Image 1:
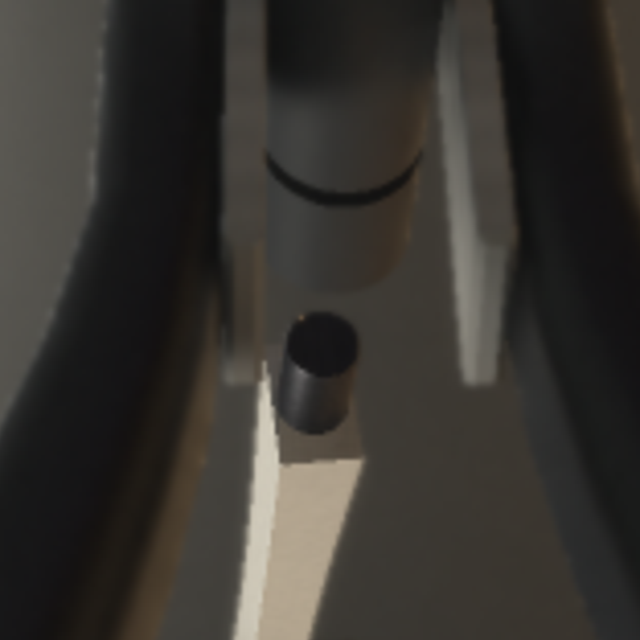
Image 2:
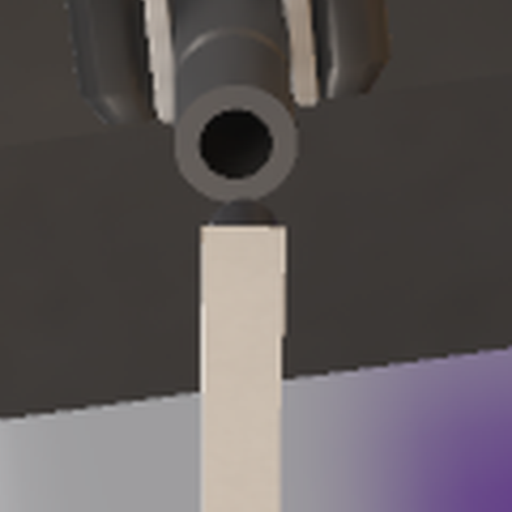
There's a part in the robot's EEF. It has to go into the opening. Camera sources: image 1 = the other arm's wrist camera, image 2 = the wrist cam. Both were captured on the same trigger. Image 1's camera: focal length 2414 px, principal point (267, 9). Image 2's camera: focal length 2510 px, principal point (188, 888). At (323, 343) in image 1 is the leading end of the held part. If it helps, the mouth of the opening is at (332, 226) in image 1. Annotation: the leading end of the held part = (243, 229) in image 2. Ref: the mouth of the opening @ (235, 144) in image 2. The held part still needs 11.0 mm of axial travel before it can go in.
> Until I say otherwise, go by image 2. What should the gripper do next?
It's lined up and straight, so push it straight in.
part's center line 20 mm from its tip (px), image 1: (293, 510)
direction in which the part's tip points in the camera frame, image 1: [0.07, -0.58, -0.81]
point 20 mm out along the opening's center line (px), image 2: (245, 309)
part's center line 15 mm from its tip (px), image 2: (241, 372)
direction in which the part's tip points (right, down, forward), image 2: [0.02, -0.67, 0.74]
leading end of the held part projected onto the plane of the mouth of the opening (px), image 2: (238, 143)
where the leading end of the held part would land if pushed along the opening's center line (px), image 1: (335, 226)
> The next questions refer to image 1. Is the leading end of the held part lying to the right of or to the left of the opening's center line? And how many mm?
right, 0.1 mm
